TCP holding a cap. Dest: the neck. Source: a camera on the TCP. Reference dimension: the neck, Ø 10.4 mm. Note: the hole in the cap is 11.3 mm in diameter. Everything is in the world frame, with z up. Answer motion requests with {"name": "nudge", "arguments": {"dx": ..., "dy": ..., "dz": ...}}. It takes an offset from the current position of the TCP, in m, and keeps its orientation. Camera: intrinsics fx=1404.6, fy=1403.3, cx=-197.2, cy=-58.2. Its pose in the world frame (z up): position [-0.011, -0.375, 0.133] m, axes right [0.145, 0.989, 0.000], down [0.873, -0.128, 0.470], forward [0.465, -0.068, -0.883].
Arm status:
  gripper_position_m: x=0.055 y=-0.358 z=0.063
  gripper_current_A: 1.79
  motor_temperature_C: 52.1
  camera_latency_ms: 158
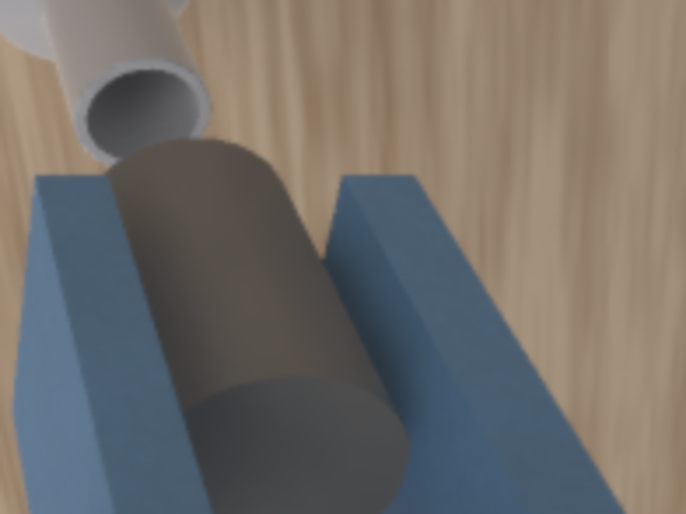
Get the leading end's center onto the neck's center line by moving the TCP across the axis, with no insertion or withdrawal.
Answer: {"name": "nudge", "arguments": {"dx": 0.000, "dy": 0.000, "dz": 0.000}}

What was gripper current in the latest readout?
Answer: 1.79 A
